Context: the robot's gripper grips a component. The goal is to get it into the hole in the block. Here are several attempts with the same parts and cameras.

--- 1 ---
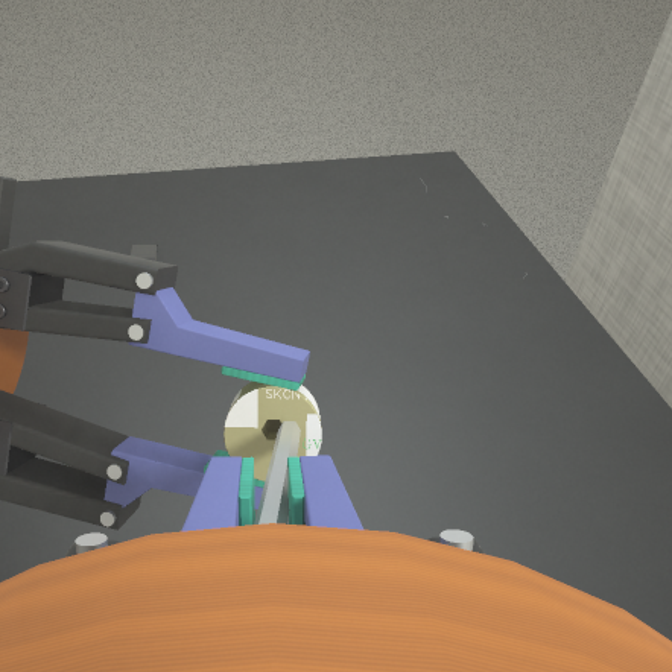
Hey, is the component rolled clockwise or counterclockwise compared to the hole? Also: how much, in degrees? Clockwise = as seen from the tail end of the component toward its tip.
counterclockwise, 1°
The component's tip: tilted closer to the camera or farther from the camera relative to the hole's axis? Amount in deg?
0°
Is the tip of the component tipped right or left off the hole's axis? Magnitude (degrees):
right, 3°
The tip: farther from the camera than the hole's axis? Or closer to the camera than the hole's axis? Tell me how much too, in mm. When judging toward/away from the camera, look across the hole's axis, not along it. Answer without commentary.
closer, 0.5 mm
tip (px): (289, 429)
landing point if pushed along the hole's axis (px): (289, 429)
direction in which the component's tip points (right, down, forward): [0.12, -0.12, 0.98]

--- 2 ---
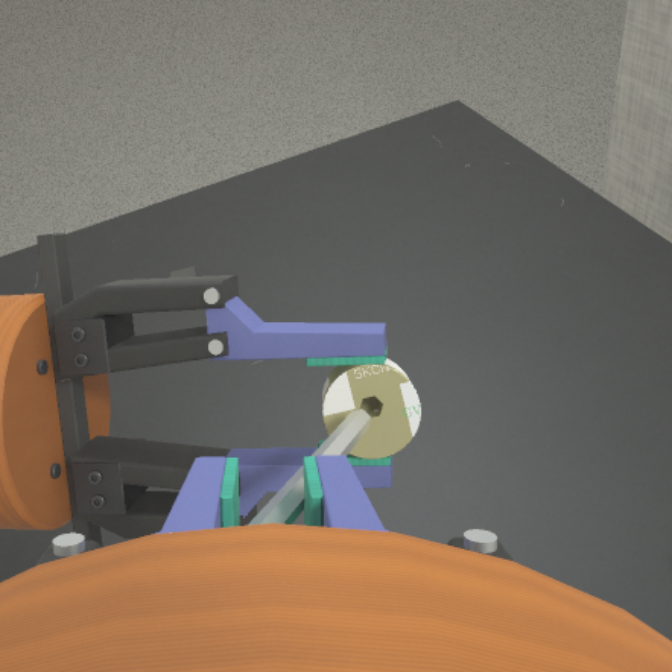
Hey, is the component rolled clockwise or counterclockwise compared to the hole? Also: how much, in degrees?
counterclockwise, 7°
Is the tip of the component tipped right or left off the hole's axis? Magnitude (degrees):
right, 19°
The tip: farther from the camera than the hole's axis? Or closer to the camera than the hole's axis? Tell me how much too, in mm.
farther, 0.2 mm
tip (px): (360, 419)
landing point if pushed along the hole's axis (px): (359, 411)
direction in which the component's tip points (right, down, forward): [0.42, -0.20, 0.89]
